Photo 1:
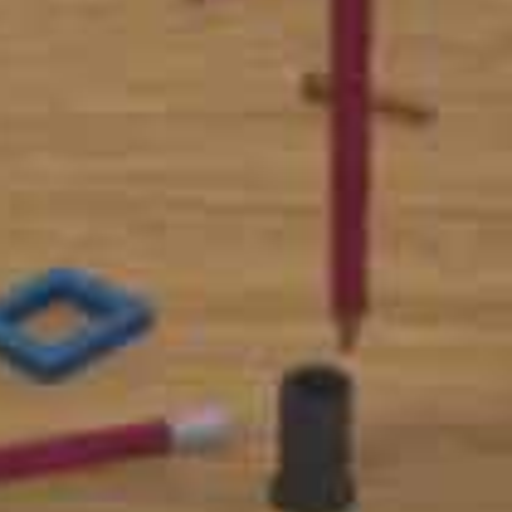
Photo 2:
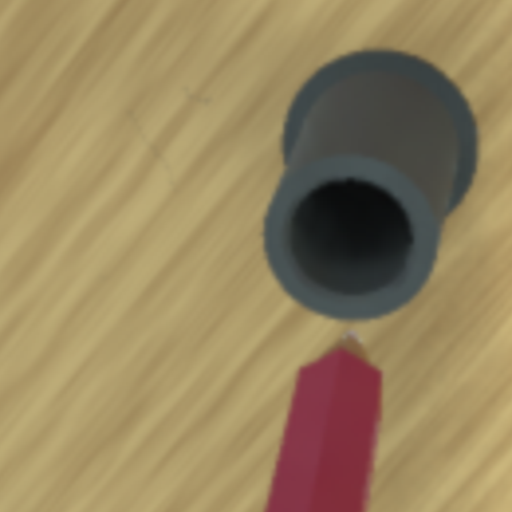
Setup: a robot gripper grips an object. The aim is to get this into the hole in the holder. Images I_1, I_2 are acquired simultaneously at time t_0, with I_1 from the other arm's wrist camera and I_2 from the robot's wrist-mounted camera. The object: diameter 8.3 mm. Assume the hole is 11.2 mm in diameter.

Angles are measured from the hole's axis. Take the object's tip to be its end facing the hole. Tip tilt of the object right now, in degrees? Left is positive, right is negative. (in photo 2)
+2°

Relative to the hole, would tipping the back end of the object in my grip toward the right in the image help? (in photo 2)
No

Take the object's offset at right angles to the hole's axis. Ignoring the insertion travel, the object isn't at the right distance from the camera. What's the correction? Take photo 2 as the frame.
Bring it closer to the camera.

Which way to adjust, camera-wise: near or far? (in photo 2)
Near.

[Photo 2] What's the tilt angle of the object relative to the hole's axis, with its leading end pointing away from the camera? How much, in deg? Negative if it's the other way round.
1

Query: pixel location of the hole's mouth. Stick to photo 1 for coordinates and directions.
(316, 384)

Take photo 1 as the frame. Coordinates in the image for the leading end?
(347, 364)

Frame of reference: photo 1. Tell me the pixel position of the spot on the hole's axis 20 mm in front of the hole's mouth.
(319, 302)

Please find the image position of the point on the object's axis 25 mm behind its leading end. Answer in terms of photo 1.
(348, 260)

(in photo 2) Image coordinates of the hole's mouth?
(350, 239)

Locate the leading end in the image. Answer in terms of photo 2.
(351, 334)

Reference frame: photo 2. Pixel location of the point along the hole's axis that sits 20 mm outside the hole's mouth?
(324, 317)

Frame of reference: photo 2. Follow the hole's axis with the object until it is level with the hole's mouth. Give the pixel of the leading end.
(353, 329)

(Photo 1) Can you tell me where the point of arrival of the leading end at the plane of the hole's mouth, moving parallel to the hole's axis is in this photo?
(347, 370)
